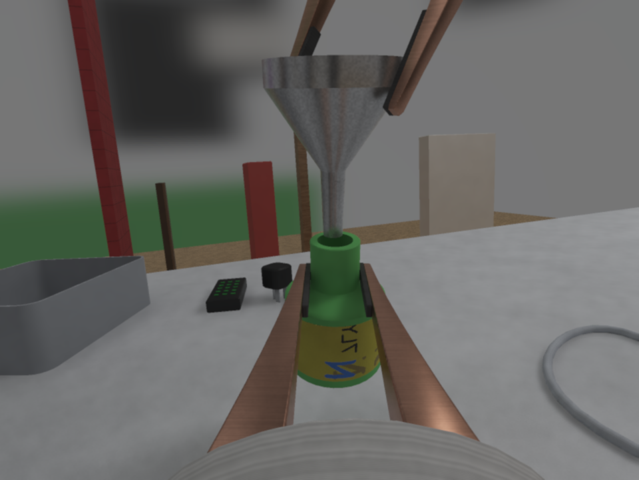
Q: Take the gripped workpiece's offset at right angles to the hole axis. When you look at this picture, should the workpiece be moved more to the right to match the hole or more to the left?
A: right
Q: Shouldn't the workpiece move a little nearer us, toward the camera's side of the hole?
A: Yes
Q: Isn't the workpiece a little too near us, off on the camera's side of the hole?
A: No
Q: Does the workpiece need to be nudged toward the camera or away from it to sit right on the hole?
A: Toward it
